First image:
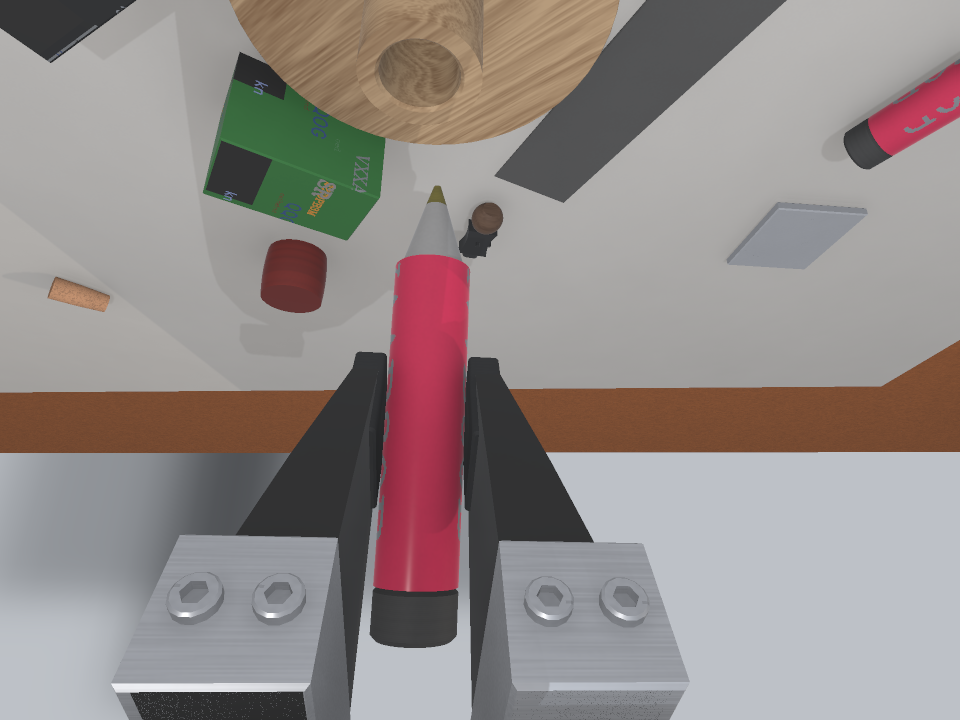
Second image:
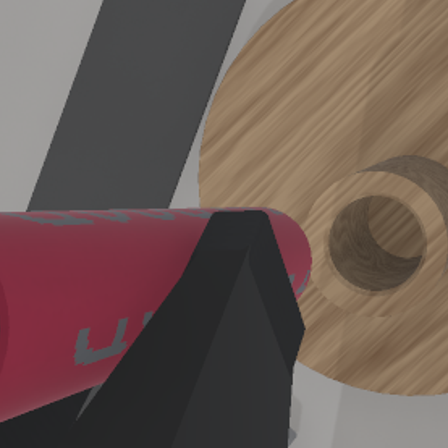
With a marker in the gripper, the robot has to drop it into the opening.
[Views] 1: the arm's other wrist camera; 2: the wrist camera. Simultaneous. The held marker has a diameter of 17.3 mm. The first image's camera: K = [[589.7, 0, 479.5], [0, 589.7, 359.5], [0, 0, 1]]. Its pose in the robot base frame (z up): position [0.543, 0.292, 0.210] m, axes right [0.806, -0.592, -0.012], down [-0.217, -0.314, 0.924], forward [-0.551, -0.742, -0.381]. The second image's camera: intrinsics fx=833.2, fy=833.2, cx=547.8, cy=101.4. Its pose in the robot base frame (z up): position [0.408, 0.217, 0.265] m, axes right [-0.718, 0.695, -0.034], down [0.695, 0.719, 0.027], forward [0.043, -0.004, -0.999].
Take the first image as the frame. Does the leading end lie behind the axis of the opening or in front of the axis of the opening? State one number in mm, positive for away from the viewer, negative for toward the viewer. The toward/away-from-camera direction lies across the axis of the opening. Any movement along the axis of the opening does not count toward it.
+4.2

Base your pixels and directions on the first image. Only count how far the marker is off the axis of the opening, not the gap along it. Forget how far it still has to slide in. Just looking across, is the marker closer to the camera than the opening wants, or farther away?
farther away

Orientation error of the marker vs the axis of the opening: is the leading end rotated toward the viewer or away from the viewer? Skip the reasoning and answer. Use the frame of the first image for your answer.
Toward

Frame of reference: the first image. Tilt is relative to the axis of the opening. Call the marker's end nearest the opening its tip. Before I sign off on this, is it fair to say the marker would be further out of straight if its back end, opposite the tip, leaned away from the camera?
Yes
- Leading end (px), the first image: (437, 187)
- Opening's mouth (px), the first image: (419, 78)
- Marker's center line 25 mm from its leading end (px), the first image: (432, 284)
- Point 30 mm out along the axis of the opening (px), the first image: (413, 173)
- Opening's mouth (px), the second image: (375, 244)
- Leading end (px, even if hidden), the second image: (302, 254)
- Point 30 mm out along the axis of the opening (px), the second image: (334, 277)
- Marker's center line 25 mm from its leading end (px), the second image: (247, 264)
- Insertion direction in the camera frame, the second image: [0.03, -0.03, 1.00]
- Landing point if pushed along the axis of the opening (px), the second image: (347, 225)
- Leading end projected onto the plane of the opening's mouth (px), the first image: (442, 93)
